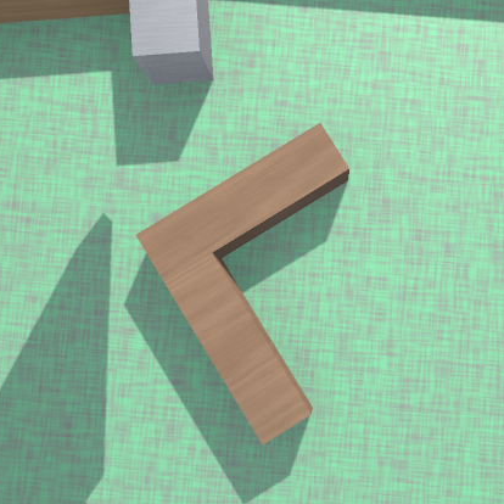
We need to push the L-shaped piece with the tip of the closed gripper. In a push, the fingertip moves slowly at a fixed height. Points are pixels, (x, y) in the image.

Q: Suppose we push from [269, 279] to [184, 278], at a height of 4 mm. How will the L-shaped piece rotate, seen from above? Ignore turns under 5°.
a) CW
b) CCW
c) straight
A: a
